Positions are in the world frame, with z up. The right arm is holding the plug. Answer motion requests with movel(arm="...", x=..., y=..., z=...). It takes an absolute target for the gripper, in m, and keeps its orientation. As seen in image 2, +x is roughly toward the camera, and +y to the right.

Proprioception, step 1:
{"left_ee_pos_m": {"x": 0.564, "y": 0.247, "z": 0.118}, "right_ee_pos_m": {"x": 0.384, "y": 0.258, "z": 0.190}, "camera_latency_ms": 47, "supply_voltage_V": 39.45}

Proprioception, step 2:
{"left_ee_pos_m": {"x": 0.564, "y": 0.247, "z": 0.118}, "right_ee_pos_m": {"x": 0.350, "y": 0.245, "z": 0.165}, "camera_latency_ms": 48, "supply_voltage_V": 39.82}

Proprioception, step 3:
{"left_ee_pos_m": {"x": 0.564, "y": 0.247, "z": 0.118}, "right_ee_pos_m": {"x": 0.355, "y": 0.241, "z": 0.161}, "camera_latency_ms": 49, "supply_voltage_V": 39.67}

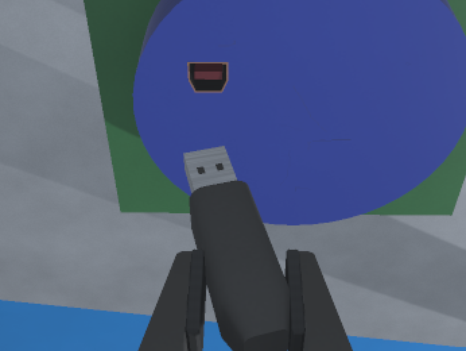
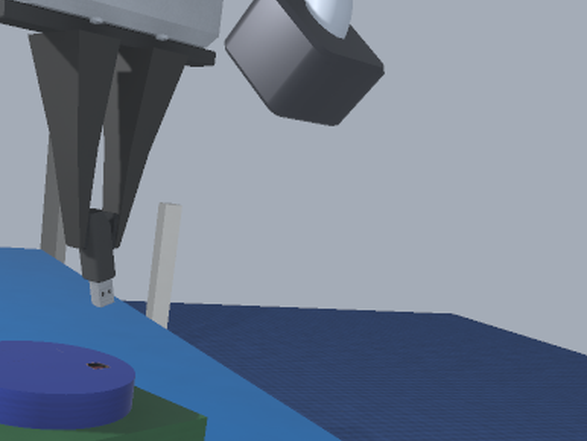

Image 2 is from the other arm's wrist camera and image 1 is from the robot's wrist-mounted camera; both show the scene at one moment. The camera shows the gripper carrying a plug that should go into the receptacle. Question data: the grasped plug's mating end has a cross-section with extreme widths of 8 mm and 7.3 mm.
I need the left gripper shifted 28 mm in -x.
movel(arm="left", x=0.536, y=0.247, z=0.118)
